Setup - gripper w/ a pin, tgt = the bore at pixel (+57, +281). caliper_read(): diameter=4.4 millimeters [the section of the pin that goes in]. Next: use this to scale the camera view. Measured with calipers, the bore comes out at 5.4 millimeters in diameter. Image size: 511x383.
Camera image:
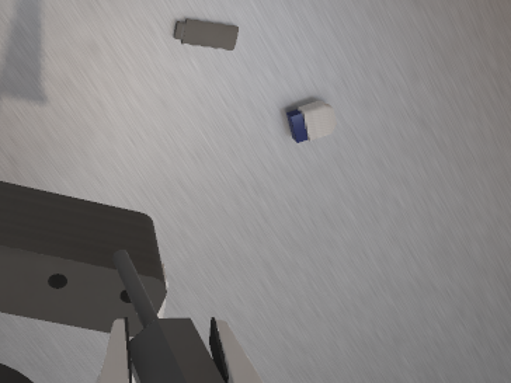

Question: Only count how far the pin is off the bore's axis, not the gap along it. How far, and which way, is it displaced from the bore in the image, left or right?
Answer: 17.0 mm right
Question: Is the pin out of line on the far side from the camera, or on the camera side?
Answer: On the camera side, 8.7 mm.
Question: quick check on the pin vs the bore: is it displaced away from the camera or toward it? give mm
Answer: toward the camera, 8.7 mm
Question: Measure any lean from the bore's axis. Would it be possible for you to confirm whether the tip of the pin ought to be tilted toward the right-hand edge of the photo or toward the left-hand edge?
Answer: It ought to be tilted toward the right-hand edge.
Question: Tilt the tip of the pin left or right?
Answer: Right
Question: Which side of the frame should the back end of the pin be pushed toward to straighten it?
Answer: Left
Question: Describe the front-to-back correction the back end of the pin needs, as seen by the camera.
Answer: Leaning toward the camera
